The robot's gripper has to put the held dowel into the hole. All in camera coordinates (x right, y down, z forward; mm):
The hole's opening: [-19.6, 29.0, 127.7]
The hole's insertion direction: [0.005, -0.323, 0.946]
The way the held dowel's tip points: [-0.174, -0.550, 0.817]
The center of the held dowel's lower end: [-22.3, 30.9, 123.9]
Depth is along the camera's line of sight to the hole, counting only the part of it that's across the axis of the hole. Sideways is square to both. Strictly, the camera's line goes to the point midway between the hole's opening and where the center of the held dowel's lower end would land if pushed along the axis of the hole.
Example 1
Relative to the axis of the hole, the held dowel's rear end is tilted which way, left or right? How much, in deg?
right, 14°
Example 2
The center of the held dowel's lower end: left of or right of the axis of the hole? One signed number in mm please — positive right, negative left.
-2.4
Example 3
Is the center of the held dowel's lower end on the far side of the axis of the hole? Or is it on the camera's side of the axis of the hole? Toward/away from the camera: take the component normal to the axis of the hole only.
far side
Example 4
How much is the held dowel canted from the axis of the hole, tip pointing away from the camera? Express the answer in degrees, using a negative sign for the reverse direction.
-11
